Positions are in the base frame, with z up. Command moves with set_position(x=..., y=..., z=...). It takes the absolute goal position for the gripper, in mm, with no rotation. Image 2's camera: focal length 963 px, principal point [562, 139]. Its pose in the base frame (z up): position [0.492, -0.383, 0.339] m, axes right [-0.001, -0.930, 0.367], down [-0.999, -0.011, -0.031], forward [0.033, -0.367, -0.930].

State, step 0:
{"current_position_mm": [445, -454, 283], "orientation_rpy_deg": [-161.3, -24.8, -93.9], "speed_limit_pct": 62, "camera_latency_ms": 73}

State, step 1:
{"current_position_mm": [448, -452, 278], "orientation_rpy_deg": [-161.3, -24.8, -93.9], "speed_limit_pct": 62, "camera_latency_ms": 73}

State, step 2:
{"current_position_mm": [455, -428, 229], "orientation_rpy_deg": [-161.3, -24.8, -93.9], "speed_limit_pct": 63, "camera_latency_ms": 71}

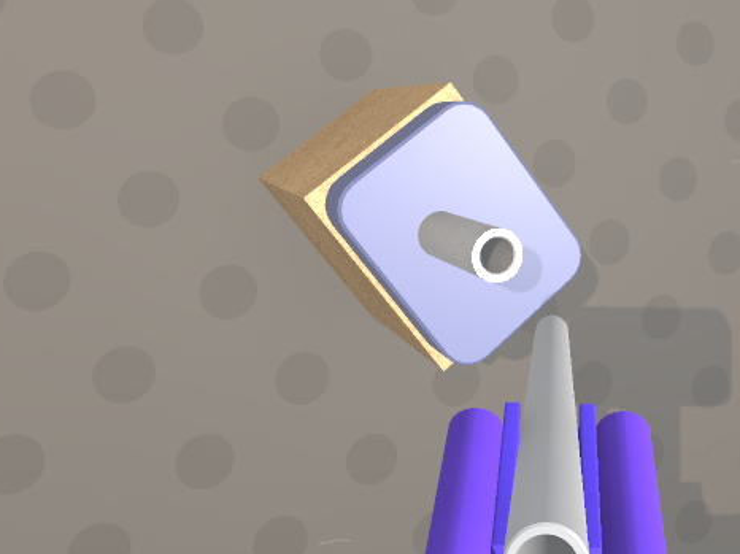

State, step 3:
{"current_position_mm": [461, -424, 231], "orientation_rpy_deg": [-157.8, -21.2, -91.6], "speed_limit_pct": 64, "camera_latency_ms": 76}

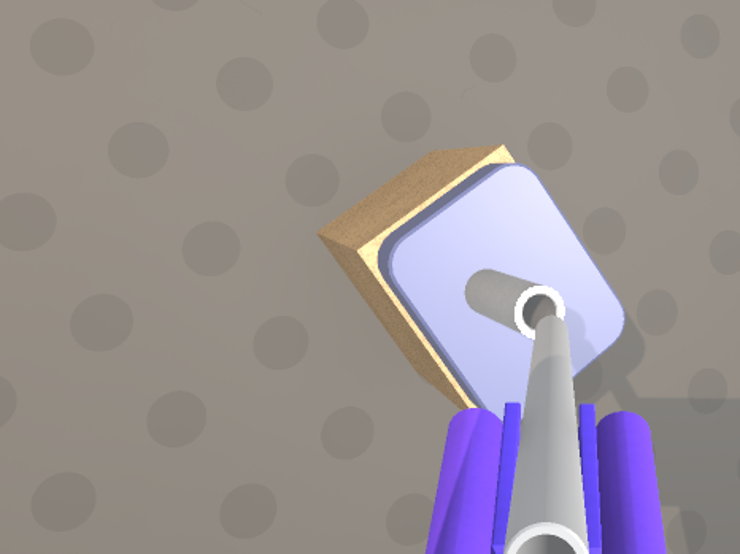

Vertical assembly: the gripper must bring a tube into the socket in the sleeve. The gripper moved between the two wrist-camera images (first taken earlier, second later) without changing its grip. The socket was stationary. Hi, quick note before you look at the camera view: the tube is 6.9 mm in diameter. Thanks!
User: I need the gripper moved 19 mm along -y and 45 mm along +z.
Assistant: set_position(x=461, y=-443, z=276)
